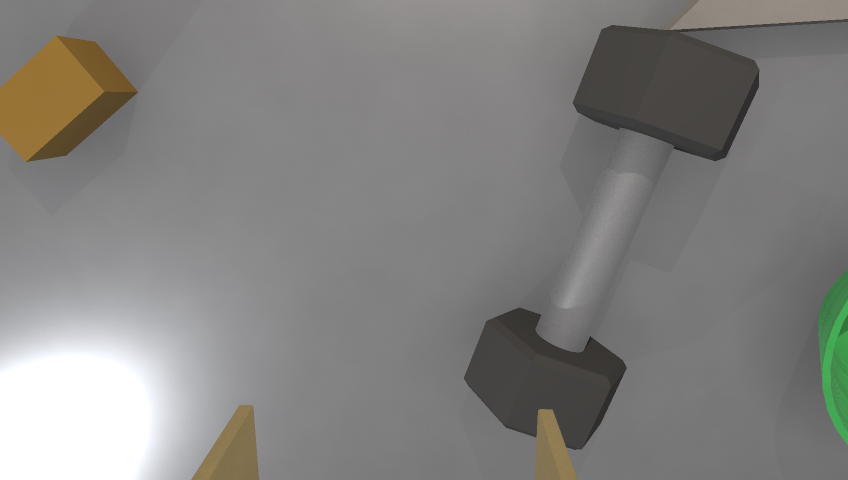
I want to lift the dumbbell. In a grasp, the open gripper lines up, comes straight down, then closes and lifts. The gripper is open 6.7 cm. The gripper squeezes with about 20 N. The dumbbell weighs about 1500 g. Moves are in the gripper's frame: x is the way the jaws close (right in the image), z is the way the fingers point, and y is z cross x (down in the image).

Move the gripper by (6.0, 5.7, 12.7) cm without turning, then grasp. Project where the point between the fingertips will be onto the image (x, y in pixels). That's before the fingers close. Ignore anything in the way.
(542, 397)

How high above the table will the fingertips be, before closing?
3.9 cm

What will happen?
A finger hits the dumbbell on the way in.

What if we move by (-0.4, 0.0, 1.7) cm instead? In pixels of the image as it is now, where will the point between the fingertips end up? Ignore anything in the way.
(384, 409)

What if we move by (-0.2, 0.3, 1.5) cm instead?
(391, 423)
